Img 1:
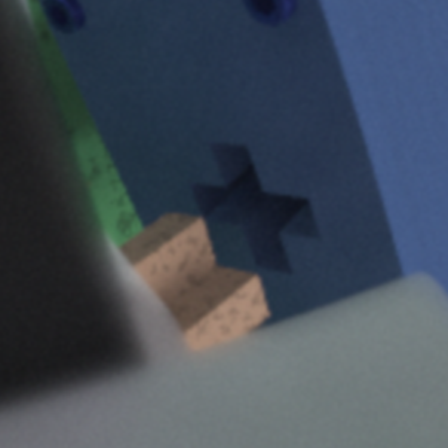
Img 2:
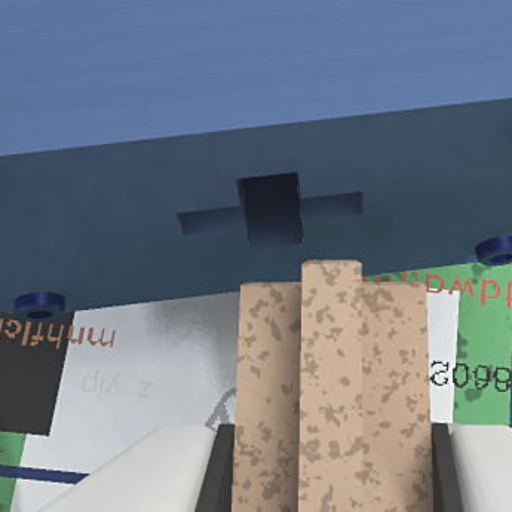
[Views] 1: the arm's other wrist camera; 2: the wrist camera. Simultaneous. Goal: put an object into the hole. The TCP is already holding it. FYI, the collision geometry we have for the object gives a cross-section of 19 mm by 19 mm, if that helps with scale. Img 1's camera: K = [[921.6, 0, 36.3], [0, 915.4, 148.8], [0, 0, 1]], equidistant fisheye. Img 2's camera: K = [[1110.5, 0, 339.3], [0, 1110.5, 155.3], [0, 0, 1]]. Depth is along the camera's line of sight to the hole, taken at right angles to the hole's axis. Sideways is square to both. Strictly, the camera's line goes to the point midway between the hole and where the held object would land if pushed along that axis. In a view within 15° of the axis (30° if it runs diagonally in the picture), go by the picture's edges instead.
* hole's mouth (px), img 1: (252, 209)
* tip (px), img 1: (208, 279)
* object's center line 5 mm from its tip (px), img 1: (180, 300)
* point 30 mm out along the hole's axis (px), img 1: (86, 371)
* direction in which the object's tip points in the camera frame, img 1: [0.75, -0.44, 0.50]
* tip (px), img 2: (333, 289)
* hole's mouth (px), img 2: (272, 213)
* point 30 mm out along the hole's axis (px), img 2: (305, 507)
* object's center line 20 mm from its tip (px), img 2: (333, 485)
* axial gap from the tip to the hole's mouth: 8.0 mm
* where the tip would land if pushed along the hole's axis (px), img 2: (324, 219)
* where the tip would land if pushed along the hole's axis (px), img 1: (246, 241)
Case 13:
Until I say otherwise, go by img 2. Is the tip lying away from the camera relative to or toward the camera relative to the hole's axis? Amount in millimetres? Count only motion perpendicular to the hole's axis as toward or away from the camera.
away, 3.3 mm
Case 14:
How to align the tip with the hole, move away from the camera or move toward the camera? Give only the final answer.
toward
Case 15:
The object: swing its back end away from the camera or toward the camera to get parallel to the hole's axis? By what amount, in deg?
0°
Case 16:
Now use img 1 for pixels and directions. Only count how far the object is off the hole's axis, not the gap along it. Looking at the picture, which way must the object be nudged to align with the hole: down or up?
Up
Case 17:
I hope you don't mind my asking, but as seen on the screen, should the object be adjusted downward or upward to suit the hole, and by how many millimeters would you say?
Upward, 2.2 mm
